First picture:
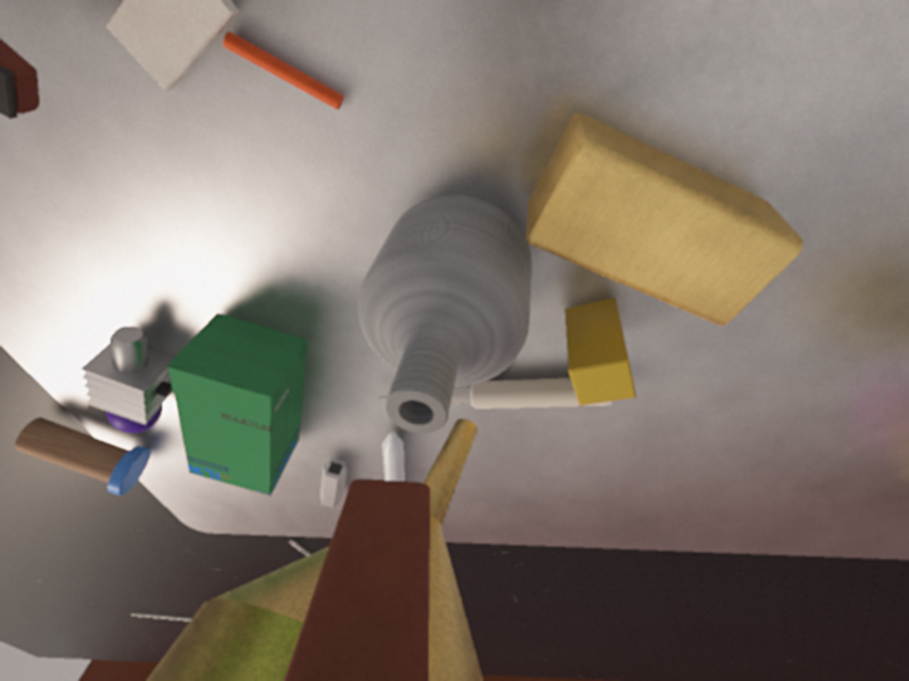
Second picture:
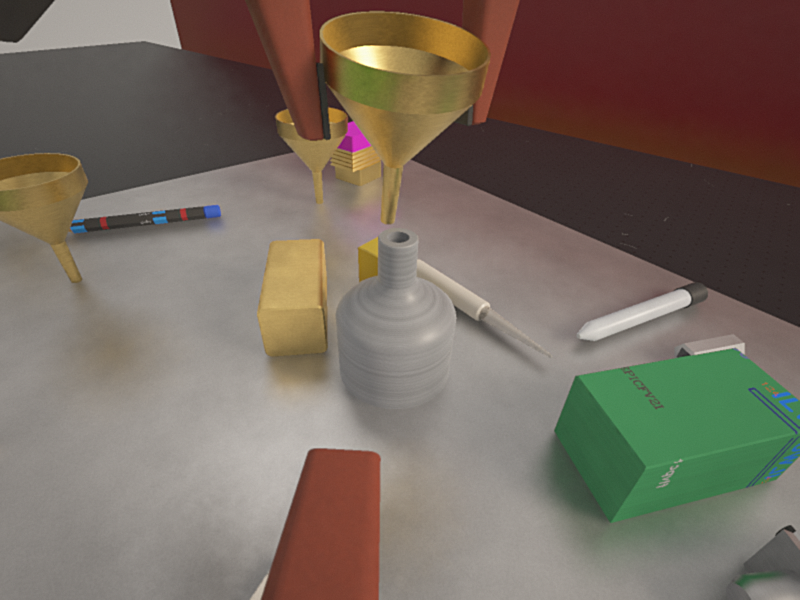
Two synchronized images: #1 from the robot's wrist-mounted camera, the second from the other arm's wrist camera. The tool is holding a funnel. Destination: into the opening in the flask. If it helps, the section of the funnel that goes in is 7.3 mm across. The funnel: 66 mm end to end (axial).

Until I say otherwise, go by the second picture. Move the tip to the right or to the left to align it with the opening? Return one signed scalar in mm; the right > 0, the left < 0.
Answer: +4.4

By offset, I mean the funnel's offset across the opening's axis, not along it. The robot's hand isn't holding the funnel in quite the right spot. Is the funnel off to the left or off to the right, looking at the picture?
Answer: It's off to the left.

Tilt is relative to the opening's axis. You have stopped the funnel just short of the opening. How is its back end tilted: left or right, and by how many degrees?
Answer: Right, 4°

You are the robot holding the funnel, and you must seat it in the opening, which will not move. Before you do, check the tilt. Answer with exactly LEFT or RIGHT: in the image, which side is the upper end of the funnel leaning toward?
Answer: RIGHT

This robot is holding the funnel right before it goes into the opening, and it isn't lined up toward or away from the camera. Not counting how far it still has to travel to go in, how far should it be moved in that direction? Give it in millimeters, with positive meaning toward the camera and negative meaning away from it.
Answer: +11.8 mm

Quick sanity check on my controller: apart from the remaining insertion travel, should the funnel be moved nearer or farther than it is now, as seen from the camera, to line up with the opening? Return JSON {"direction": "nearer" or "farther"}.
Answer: {"direction": "nearer"}

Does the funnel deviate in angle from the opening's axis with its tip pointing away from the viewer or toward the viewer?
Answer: Away

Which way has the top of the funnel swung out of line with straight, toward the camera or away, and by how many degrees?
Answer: Toward the camera, 11°
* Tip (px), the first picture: [466, 427]
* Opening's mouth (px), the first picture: [415, 412]
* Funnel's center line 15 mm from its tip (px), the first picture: [443, 477]
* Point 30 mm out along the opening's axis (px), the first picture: [383, 529]
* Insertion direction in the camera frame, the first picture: [0.15, -0.63, 0.76]
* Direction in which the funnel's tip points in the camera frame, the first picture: [0.34, -0.58, 0.74]
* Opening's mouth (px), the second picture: [398, 237]
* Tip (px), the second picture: [387, 220]
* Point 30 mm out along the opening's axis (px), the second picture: [400, 160]
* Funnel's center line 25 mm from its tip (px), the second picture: [393, 165]
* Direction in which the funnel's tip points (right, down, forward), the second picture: [-0.11, 0.66, 0.74]
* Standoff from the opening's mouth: 1.1 mm
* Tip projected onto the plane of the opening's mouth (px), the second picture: [387, 222]
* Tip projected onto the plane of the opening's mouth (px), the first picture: [466, 423]
